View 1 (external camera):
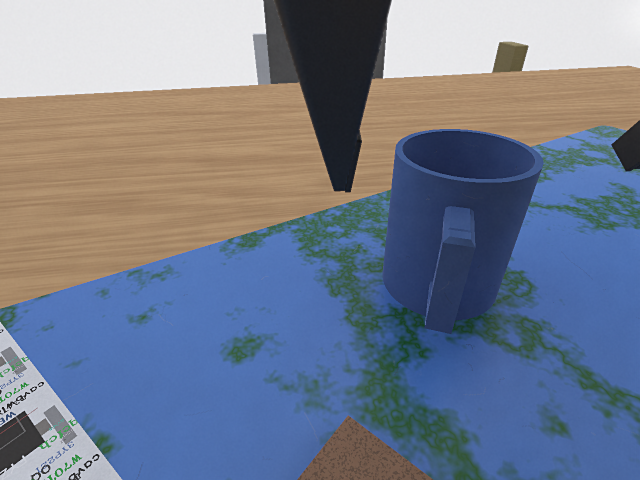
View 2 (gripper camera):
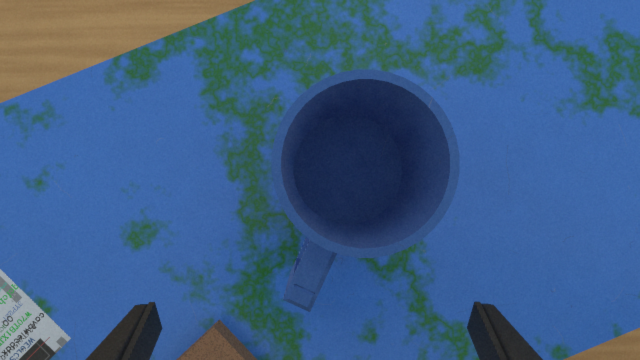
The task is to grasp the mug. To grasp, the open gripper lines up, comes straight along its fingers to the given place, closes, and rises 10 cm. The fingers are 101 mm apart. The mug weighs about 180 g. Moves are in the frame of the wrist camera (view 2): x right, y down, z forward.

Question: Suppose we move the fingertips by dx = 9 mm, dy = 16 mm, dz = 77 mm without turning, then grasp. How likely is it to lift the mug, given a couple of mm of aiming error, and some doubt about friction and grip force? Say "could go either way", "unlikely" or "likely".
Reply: unlikely
